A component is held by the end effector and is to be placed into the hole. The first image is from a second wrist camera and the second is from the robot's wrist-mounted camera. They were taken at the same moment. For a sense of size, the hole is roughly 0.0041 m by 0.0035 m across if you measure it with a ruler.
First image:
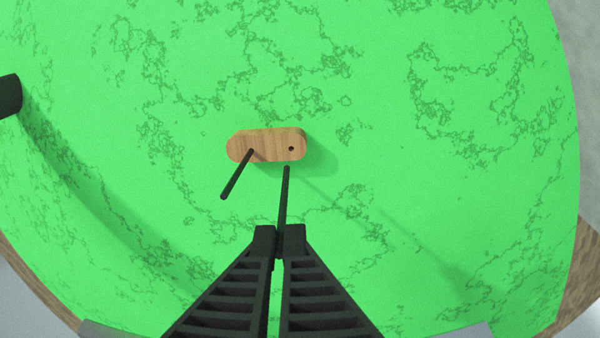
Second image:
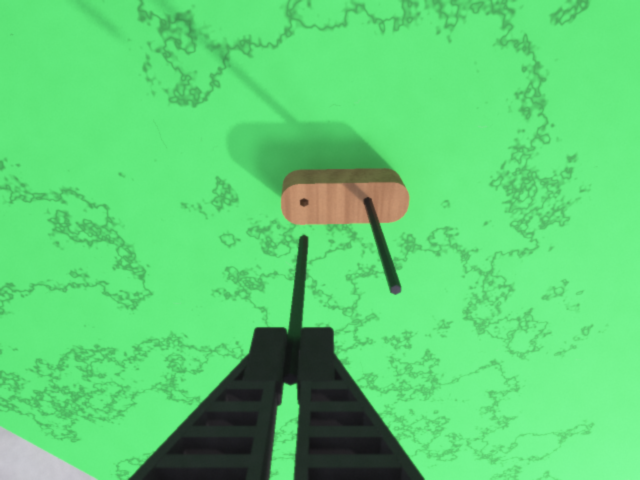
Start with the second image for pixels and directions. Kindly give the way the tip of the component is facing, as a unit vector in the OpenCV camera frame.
[0.00, -0.47, 0.88]

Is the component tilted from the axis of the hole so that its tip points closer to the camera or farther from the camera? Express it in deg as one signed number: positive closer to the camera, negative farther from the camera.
-3.3

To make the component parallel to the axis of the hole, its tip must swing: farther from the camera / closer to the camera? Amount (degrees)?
3.3° closer

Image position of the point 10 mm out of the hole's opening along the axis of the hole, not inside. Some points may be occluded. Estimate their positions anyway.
[304, 213]

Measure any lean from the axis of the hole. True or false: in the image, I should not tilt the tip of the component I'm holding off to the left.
False

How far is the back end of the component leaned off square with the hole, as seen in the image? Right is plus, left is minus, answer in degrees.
-2.6°

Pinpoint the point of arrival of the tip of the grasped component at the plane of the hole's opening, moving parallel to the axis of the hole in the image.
[304, 202]

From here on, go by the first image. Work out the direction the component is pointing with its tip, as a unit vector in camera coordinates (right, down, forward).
[0.00, -0.47, 0.88]

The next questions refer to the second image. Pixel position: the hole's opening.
[304, 202]

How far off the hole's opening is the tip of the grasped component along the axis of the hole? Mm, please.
29 mm

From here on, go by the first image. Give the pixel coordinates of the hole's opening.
[291, 148]

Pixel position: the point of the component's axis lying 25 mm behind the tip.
[284, 193]

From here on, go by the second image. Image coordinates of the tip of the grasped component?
[304, 238]

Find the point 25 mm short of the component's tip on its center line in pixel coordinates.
[300, 278]

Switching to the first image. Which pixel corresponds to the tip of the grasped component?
[286, 167]

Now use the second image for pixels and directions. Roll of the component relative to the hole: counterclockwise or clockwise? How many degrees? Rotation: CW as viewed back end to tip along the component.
Hard to tell from this view: probably between 11.0° clockwise and 18.0° counterclockwise. A closer look or another angle would help.

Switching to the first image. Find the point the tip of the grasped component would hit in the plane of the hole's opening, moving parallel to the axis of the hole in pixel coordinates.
[291, 148]
